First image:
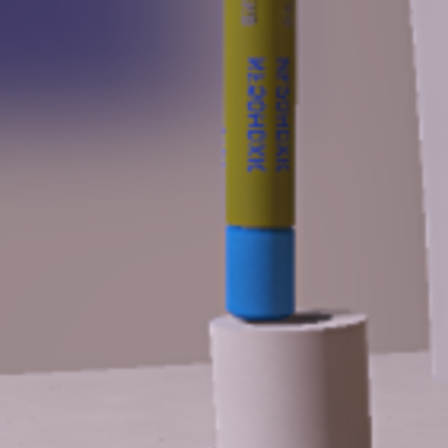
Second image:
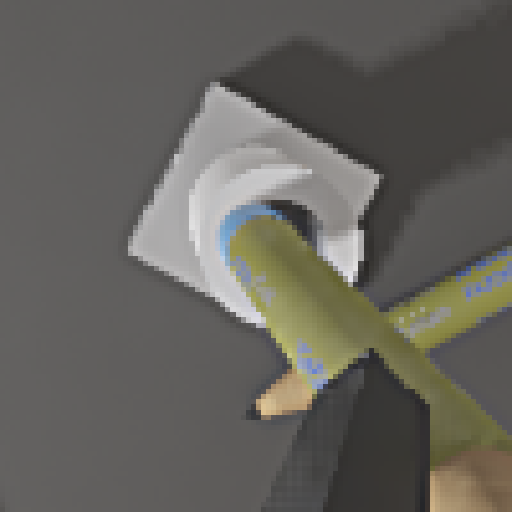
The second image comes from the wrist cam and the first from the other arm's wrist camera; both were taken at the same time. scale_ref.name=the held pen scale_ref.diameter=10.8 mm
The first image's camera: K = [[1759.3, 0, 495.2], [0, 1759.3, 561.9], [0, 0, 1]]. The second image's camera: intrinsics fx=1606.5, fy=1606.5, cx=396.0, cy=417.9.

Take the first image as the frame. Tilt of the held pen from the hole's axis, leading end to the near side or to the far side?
far side
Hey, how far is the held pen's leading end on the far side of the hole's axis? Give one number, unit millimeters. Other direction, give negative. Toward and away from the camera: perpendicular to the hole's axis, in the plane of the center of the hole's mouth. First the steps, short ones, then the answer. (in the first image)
Leading end at [260, 316], hole at [288, 319]
Gap along the axis ≈ 0.5 mm
Pushed straight in, it lands at [261, 319]
Its miss has a component of 1.2 px to the far side
Scale that way ≈ 0.89 px/mm
Offset = 1.2 / 0.89 = 1.3 mm
So: 1.3
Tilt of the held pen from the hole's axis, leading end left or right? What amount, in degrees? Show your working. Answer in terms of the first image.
Leading end at [260, 316]
30 mm back along its center line: [260, 119]
If it were straight, that would be at [249, 118]
The difference has a component of 11.3 px right
At about 6.65 px/mm, that's 11.3 / 6.65 = 1.7 mm
Its rear end leans asin(1.7 / 30) = 3° that way, so its leading end points left
So: 3° left
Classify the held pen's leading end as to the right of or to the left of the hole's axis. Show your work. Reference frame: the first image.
Leading end at [260, 316], hole at [288, 319]
Gap along the axis ≈ 0.5 mm
Pushed straight in, it lands at [261, 319]
Its miss has a component of 27.6 px left
Scale that way ≈ 6.44 px/mm
Offset = 27.6 / 6.44 = 4.3 mm
So: left
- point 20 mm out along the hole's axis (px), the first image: [281, 188]
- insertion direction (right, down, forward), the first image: [0.02, 0.96, 0.28]
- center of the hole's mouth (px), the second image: [280, 247]
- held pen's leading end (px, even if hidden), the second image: [252, 238]
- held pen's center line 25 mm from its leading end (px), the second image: [275, 266]
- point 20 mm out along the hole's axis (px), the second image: [292, 263]
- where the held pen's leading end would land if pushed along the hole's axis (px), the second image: [251, 238]
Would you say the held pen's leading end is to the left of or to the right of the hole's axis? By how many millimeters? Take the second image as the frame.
4.3 mm left
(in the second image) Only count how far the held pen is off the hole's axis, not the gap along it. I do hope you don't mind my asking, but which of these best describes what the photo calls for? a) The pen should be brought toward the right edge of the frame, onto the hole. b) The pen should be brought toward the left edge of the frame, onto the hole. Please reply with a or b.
a
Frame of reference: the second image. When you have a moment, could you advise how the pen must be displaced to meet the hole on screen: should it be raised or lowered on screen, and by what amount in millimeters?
Lowered, 1.4 mm
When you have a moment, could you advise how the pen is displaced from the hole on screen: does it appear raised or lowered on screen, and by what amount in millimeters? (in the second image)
Raised, 1.4 mm
